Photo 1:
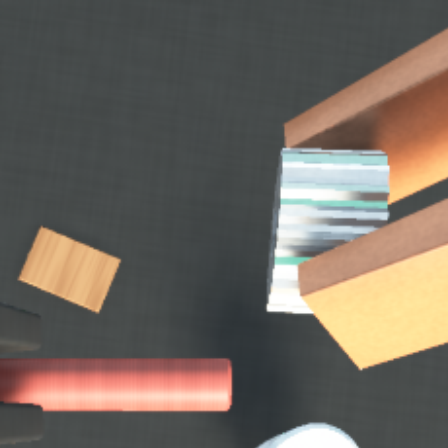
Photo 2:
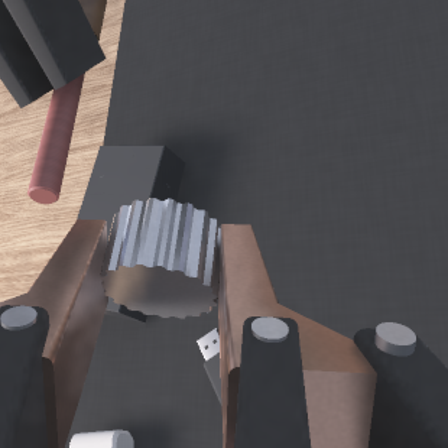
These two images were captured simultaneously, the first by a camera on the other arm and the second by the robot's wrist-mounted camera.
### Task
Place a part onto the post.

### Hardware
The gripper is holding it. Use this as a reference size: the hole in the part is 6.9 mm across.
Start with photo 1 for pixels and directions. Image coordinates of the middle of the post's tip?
[229, 384]

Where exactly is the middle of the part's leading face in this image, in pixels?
[274, 231]

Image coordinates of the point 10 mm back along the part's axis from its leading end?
[349, 234]

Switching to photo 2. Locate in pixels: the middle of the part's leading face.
[168, 229]

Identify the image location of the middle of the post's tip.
[43, 196]

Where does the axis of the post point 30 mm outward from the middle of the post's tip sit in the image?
[9, 341]

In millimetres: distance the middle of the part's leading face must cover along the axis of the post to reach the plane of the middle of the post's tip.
6.9 mm

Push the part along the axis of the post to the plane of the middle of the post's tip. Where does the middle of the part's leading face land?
[170, 199]

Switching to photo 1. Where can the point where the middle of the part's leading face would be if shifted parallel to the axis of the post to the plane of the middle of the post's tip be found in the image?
[223, 231]

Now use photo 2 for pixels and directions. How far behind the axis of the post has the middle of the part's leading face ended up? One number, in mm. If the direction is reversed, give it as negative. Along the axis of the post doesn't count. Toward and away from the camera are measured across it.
-5.5

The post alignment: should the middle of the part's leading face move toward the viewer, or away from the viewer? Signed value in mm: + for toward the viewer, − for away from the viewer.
-5.5

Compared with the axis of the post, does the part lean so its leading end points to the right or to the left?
Right

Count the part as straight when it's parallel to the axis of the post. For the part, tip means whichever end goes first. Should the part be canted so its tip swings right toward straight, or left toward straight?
Left

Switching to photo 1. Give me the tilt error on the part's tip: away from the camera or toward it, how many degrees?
Away from the camera, 4°

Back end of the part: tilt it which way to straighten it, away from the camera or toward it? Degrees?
Away from the camera, 4°
